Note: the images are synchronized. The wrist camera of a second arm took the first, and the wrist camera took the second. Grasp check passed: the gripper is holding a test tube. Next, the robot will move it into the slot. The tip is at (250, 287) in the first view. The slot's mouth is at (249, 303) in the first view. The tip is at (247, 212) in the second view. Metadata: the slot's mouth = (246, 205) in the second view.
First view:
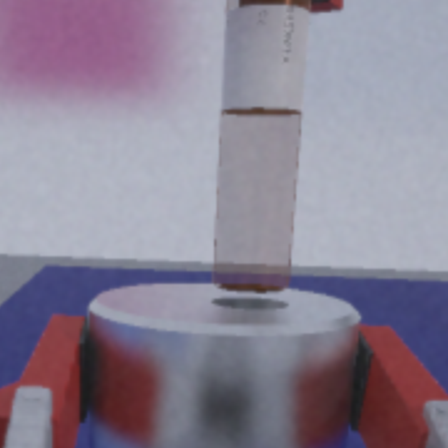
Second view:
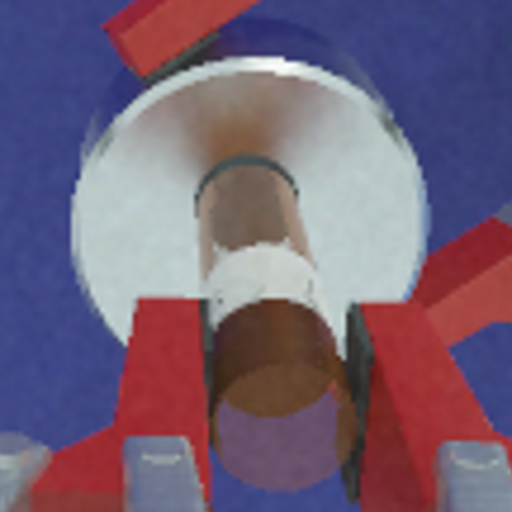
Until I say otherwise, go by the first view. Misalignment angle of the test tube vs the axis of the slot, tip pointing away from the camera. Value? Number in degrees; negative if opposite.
0
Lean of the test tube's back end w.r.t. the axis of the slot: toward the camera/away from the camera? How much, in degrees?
0 degrees
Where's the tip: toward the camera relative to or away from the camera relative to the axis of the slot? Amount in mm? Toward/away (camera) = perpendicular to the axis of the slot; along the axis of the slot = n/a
Away, 0.2 mm
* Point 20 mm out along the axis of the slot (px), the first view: (255, 216)
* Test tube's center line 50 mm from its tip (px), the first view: (264, 58)
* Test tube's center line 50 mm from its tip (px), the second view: (267, 332)
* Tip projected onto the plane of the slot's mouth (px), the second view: (245, 205)
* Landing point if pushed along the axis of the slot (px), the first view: (249, 302)
